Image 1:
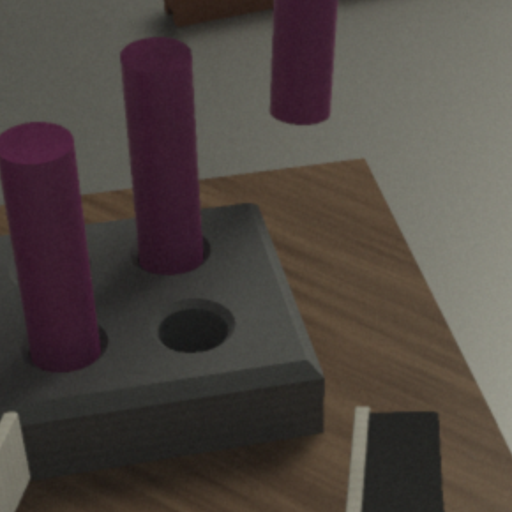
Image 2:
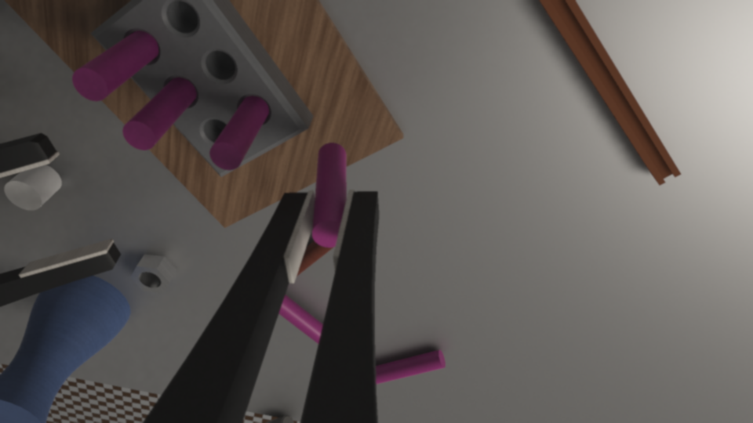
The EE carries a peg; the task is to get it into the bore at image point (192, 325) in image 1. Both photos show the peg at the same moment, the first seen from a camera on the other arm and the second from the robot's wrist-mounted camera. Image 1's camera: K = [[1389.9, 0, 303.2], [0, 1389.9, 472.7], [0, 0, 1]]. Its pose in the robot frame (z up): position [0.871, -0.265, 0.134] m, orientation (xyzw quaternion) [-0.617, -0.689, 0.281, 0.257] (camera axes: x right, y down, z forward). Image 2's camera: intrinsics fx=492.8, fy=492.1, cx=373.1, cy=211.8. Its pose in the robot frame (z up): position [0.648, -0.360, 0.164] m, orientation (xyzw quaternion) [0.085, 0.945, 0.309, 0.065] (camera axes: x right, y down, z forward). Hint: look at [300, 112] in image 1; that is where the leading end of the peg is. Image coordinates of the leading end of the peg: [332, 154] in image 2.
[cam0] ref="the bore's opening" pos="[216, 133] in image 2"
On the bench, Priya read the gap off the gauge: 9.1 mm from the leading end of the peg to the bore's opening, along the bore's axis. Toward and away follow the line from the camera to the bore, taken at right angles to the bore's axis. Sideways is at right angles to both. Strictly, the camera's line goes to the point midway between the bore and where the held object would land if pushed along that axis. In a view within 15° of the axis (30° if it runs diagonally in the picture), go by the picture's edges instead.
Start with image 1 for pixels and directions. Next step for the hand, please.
Swing the peg's back end 3° to the left and 6° toward the viewer, pivoting on its tip. Move the peg 15.9 mm to the left and 38.4 mm toward the viewer. Then guide it straight in.
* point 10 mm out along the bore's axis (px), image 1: [188, 264]
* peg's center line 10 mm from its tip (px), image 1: [303, 47]
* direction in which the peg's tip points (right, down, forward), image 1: [-0.05, 0.78, 0.63]
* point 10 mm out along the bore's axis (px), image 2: [206, 147]
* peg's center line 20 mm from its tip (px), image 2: [331, 189]
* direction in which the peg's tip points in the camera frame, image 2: [-0.05, -0.60, 0.80]
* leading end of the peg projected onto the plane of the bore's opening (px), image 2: [335, 141]
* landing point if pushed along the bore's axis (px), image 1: [299, 164]
